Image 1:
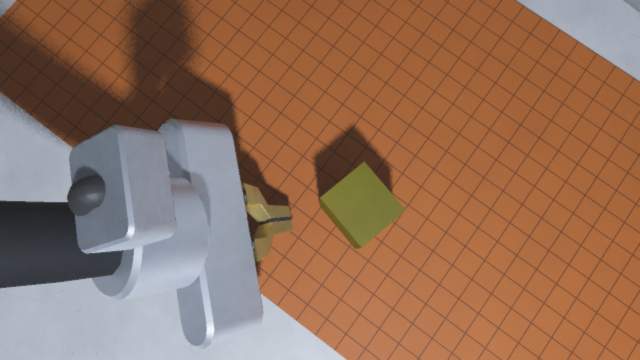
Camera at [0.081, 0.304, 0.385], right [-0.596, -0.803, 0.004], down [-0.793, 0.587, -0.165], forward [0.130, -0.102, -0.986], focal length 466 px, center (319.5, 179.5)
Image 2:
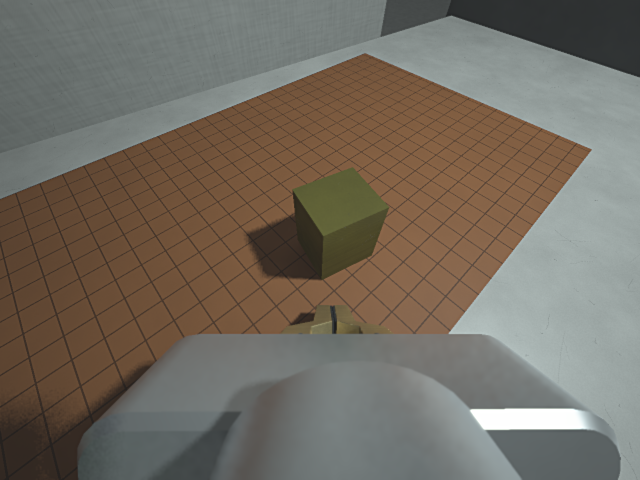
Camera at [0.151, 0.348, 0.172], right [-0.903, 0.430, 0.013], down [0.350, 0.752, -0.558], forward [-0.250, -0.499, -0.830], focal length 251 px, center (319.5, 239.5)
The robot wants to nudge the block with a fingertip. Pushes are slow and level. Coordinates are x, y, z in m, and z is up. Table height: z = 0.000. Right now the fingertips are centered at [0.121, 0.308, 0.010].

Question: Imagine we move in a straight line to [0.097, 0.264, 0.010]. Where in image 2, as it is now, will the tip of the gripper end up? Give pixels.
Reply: [334, 249]

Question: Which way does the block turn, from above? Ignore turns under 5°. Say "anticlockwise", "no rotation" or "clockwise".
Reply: clockwise

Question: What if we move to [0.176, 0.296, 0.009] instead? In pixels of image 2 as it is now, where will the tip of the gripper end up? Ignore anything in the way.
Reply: [244, 337]

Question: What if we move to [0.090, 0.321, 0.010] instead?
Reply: [384, 314]

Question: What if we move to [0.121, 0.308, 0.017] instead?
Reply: [332, 313]

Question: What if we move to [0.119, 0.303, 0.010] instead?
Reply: [331, 308]

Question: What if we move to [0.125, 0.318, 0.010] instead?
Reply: [334, 334]

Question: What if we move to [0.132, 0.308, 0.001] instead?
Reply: [316, 328]
